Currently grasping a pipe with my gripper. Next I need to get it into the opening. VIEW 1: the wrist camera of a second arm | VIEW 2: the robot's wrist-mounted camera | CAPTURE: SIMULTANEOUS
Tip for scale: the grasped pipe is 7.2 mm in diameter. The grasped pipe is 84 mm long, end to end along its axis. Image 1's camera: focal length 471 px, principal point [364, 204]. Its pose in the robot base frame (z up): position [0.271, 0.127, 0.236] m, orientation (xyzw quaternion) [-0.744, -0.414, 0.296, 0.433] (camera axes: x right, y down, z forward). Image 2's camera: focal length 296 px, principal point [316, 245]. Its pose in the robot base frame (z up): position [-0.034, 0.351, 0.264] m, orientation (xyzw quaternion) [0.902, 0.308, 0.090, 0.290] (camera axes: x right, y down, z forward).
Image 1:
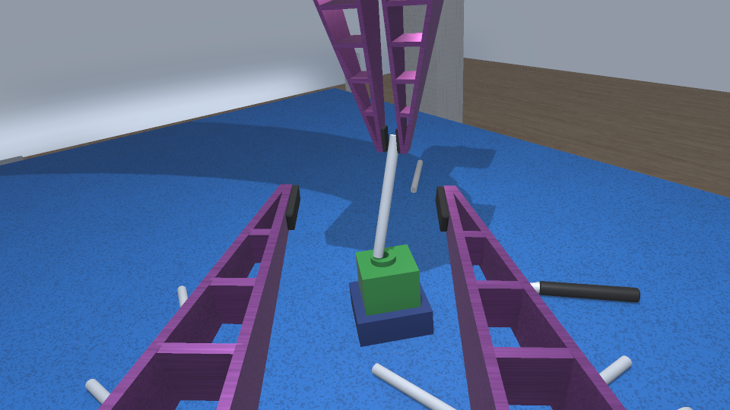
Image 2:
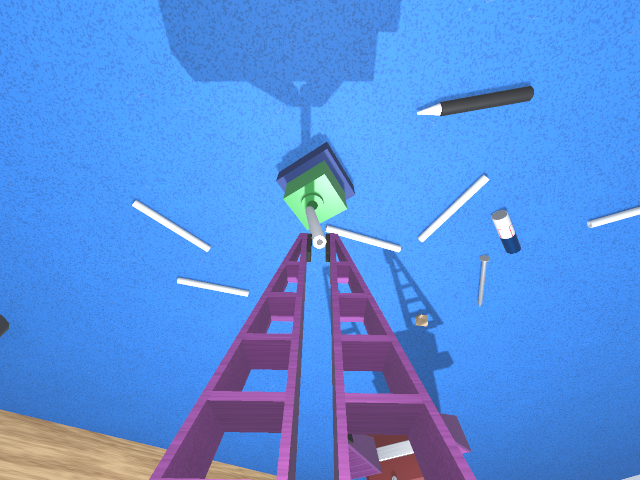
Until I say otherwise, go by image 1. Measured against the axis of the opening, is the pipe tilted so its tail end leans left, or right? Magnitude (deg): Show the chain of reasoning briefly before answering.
Tip at [377, 256]
50 mm back along its center line: [388, 185]
If it were straight, that would be at [372, 191]
The difference has a component of 16.2 px right
At about 1.53 px/mm, that's 16.2 / 1.53 = 10.6 mm
Its tail end leans asin(10.6 / 50) = 12° that way, so its tip points left
Answer: 12 degrees right

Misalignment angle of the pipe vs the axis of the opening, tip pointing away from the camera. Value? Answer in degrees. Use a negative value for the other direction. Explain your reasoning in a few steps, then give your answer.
If it were straight, the pipe would be seen about 57° from end-on
It's seen about 71° from end-on
Its tail end leans 71 - 57 = 14° farther from the camera, so its tip points closer to the camera
Answer: -14

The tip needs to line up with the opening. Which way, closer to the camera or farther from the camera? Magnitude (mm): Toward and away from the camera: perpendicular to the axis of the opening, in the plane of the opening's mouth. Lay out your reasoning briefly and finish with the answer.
Image 1: tip at [377, 256], opening at [382, 255]
Image 2: tip at [309, 210], opening at [312, 205]
Let g be the gap along the axis, d the offset away from image 1's camera, and s the offset to the right in image 1
s ≈ -3.6 mm
In image 1 it looks -0.6 mm out along the axis: 0.84 g + 0.54 d = -0.6
In image 2 it looks 4.4 mm out along the axis: 0.46 g - 0.78 d - 0.42 s = 4.4
Solving: g = 1.2 mm, d = -3.0 mm
Answer: 3.0 mm farther
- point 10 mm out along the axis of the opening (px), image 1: [382, 242]
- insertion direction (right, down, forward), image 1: [0.08, 0.89, 0.45]
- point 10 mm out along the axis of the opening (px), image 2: [312, 211]
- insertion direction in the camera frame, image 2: [0.02, -0.58, 0.82]
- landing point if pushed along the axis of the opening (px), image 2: [309, 210]
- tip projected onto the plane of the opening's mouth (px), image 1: [378, 257]

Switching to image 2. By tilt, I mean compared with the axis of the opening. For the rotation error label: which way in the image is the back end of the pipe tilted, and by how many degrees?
Right, 4°

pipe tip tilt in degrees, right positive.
-4
